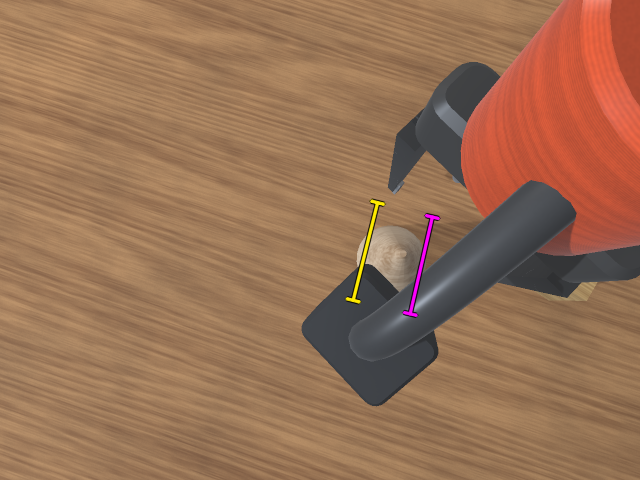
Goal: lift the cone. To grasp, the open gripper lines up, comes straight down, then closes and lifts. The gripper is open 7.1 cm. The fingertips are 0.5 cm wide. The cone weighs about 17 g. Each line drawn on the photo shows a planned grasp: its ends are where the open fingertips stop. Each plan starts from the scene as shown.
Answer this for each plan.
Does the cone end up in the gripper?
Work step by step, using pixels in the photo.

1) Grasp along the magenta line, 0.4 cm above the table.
Open fingertips: (410, 313) and (432, 217)
Way in: clear.
The fingers overlap it by 0.8 cm from their tips.
They only catch its edge, so the first finger pushes it aside.
Answer: No

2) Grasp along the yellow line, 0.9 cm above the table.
Open fingertips: (353, 300) and (377, 202)
Way in: clear.
The fingers overlap it by 0.4 cm from their tips.
They meet a corner or a slope.
That's too steep for friction to hold.
Answer: No
